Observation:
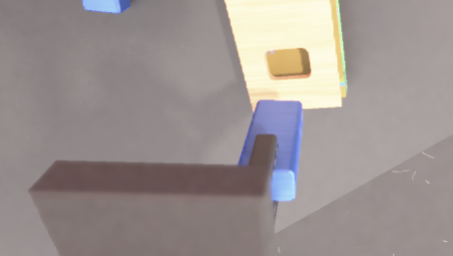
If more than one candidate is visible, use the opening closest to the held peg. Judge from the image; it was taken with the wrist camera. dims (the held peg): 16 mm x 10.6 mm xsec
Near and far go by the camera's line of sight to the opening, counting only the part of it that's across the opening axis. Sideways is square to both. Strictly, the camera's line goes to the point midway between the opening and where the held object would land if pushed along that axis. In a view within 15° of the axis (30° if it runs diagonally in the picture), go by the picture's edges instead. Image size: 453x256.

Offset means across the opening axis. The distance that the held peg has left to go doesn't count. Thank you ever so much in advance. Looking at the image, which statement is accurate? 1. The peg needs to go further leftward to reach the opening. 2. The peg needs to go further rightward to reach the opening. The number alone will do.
1

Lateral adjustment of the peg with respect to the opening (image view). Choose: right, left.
Left

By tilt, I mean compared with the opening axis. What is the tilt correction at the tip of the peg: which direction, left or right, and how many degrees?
Right, 4°

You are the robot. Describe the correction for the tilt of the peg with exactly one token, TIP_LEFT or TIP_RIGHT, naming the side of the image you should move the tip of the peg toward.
TIP_RIGHT

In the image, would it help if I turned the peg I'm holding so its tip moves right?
Yes

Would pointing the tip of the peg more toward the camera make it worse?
No

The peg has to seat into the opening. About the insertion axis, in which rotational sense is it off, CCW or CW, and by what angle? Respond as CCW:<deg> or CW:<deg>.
CW:8

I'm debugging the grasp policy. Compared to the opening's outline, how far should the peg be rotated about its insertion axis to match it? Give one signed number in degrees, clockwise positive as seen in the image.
-8°

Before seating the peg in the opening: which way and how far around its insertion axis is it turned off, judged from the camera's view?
clockwise 8°

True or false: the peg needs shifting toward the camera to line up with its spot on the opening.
True

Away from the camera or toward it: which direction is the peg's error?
Away from the camera.
